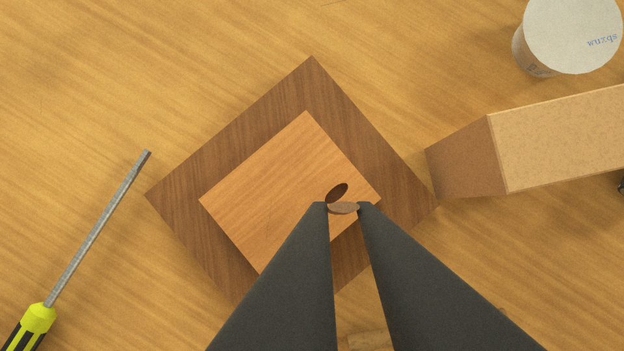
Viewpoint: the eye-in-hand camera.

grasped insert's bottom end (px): (339, 210)
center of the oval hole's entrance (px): (336, 193)
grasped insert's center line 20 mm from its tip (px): (342, 208)
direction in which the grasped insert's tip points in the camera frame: [0.02, 0.11, 0.99]

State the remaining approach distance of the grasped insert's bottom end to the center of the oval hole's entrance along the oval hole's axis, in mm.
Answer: Unclear from nearly end-on: about 0 to 18 mm. A look from the side would help.
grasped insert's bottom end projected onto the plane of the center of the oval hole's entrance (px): (338, 210)

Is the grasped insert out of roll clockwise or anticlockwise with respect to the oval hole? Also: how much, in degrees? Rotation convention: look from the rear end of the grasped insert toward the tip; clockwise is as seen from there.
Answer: 40.0° clockwise

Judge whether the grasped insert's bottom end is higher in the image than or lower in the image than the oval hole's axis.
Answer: lower

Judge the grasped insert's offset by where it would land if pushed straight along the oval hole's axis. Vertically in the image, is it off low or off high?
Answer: Low

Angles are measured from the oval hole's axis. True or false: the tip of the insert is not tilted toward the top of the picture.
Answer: True
